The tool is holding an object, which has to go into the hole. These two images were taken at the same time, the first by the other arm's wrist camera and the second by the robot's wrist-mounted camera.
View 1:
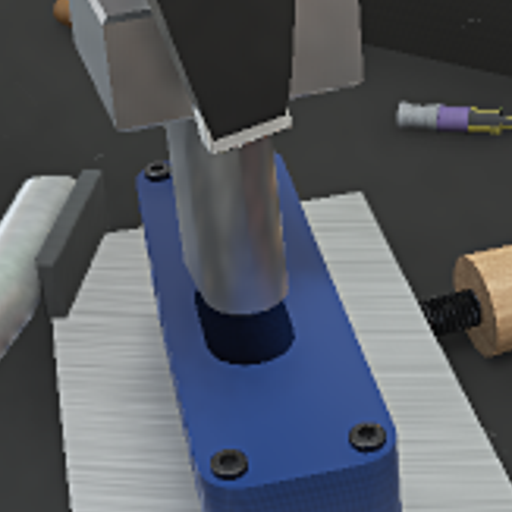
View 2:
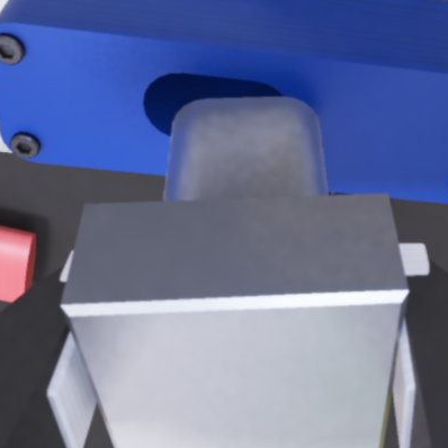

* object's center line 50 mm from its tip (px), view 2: [246, 310]
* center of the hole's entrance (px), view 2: [217, 111]
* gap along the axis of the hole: 4.6 mm
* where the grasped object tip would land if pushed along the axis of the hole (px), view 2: [247, 114]
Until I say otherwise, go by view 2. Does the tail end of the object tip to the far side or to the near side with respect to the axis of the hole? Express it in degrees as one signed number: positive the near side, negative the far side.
-0.2
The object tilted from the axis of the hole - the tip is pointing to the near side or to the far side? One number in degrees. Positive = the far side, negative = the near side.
-0.2
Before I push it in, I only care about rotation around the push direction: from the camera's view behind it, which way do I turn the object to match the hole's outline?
Clockwise
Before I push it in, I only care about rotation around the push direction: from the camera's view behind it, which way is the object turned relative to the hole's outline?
Counterclockwise
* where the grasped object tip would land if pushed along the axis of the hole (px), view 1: [237, 295]
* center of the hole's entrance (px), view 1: [243, 315]
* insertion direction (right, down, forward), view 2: [0.00, -0.70, 0.71]
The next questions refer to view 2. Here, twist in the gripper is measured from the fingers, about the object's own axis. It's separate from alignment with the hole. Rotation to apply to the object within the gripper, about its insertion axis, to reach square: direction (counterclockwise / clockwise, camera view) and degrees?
counterclockwise, 1.9°
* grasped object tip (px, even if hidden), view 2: [246, 127]
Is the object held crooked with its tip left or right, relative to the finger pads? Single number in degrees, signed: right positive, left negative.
-3.4
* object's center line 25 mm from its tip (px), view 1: [221, 166]
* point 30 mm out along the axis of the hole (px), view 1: [226, 186]
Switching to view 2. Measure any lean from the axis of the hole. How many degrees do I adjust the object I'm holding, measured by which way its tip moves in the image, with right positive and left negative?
3.4°
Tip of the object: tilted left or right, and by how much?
Left by 3.4°
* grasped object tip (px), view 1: [235, 277]
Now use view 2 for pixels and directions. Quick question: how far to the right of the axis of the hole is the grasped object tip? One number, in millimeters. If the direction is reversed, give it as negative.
+6.6
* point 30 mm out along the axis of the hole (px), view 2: [203, 203]
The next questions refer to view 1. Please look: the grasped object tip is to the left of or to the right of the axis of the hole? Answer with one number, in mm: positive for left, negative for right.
+0.6
